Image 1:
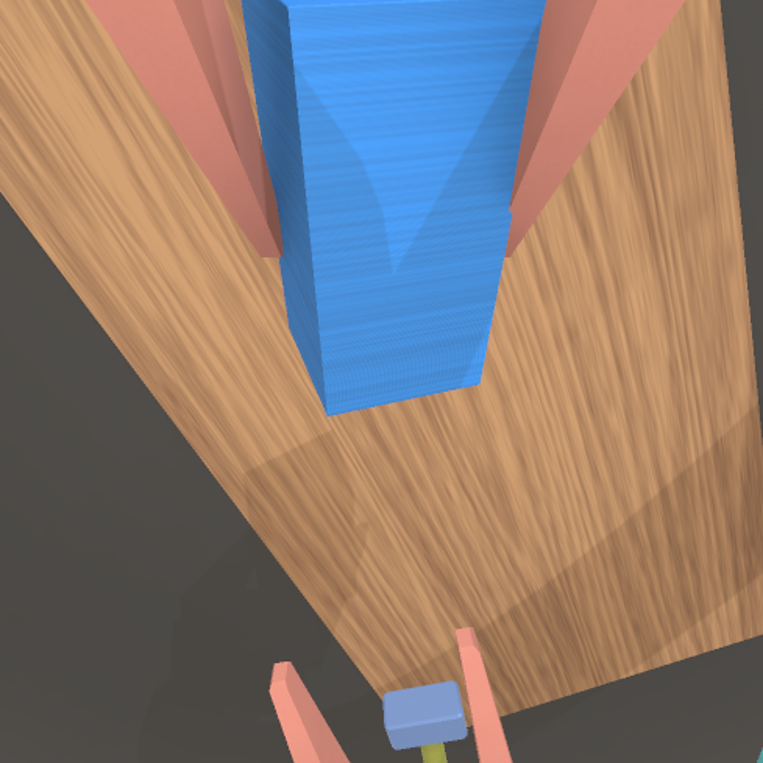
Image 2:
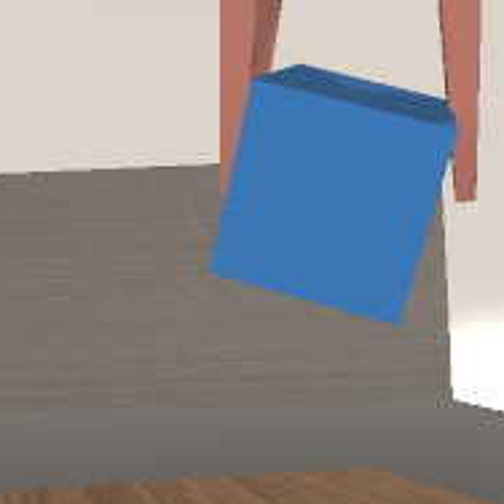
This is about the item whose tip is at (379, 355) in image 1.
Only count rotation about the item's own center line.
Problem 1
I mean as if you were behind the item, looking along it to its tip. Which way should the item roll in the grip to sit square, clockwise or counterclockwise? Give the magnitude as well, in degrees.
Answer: Clockwise, 19°
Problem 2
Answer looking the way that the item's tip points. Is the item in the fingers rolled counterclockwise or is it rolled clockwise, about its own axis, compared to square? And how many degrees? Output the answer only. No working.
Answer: Counterclockwise, 19°
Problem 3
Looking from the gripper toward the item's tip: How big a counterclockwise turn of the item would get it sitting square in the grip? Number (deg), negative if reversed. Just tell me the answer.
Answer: -19
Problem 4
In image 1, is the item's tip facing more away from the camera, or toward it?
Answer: Away
